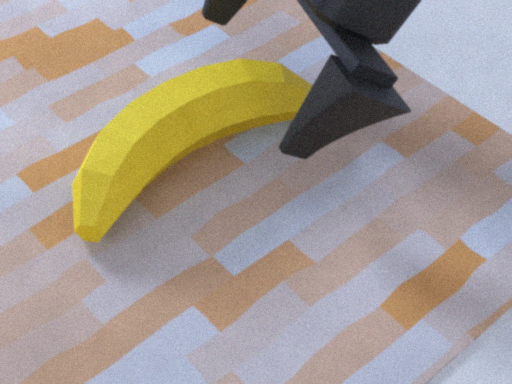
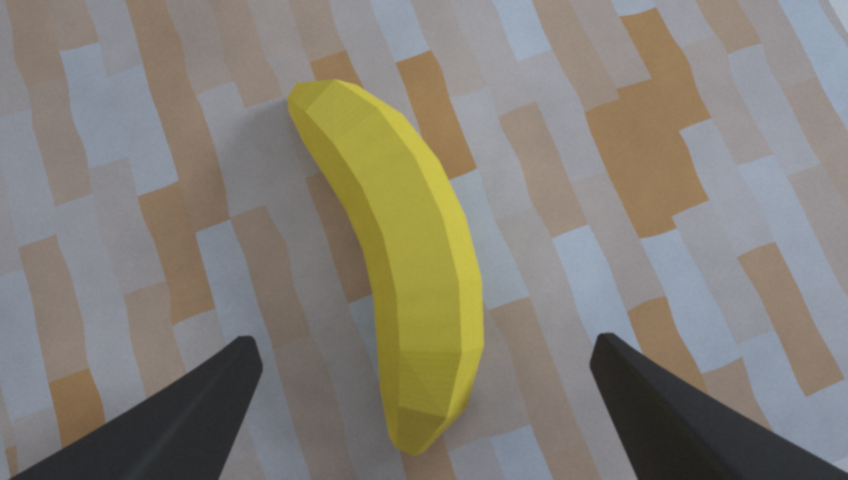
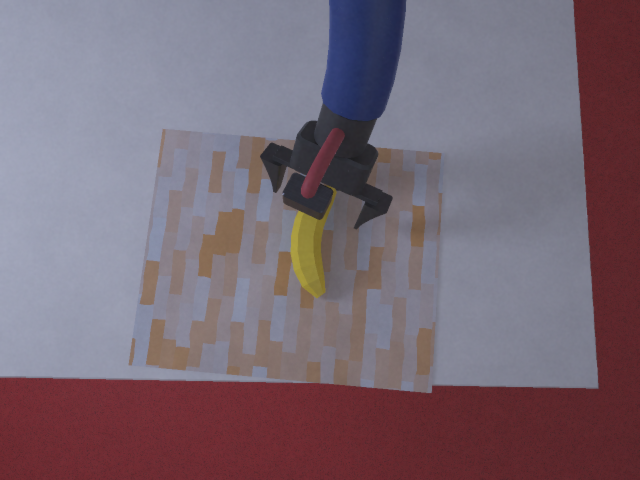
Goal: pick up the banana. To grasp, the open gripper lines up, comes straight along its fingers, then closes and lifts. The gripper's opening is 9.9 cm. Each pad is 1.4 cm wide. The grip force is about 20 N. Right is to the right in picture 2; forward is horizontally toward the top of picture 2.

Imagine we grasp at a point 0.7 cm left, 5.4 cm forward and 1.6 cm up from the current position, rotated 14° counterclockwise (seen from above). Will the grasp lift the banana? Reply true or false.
false
